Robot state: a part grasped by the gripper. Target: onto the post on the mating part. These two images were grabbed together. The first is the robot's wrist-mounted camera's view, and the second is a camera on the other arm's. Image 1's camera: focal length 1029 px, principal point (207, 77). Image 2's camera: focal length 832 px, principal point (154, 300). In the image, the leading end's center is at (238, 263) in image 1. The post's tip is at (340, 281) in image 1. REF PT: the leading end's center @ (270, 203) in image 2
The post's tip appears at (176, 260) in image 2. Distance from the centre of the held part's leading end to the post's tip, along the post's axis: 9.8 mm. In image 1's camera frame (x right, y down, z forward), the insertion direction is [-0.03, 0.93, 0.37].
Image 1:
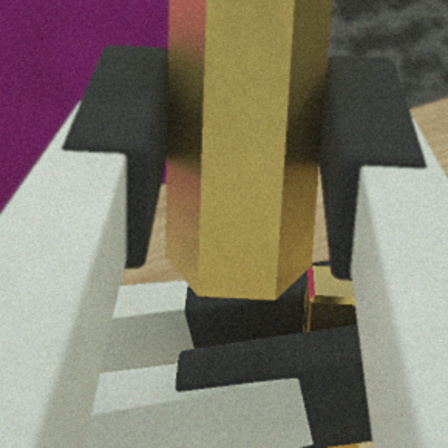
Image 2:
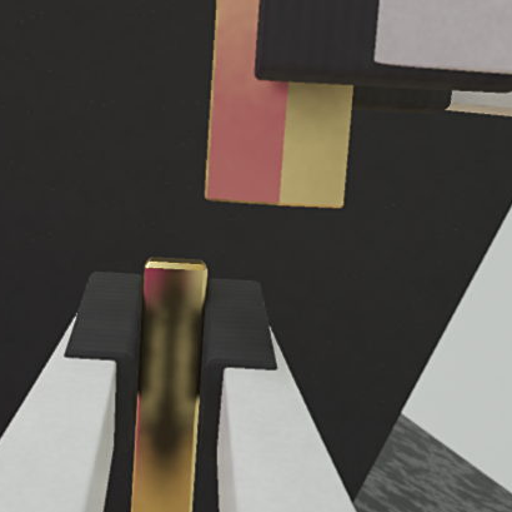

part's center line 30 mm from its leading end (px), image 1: (247, 59)
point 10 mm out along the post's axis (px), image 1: (345, 223)
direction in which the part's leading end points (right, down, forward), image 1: [-0.03, 0.93, 0.37]
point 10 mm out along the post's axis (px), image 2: (180, 195)
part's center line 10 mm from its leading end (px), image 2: (276, 127)
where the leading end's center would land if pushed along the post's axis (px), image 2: (265, 276)
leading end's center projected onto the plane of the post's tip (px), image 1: (235, 323)

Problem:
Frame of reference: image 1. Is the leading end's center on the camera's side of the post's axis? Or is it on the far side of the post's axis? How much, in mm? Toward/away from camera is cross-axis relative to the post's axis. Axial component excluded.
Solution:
camera's side, 13 mm

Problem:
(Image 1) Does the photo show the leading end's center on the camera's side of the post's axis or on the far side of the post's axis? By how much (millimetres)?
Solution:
camera's side, 13 mm
